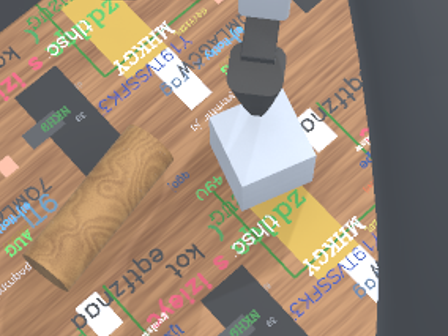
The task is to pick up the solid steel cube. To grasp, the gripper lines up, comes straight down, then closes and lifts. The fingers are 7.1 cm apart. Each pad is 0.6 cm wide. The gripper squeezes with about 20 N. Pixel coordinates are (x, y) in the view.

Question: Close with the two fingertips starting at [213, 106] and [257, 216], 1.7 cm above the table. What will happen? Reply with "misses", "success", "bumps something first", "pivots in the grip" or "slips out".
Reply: success
